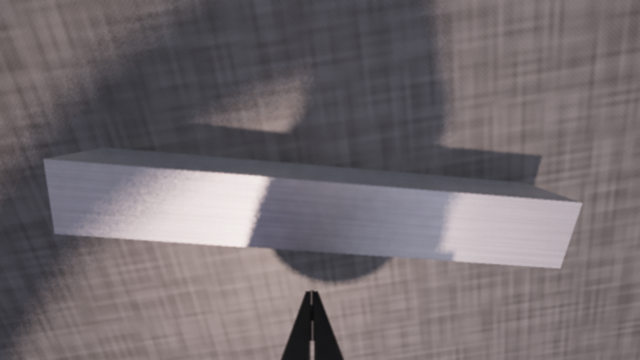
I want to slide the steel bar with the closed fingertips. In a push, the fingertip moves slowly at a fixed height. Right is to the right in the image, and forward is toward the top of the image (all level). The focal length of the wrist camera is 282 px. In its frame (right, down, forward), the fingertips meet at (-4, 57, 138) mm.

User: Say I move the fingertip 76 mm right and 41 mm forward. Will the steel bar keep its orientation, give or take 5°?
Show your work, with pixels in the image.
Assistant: The push goes from (311, 296) to (476, 216).
In the image, it goes mostly right.
The center of mass is at (321, 204).
The push's line passes below the center of mass.
Pushing right, below the center of mass, turns it counterclockwise.
Answer: No.

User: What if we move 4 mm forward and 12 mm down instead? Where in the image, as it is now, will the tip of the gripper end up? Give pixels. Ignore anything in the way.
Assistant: (312, 275)
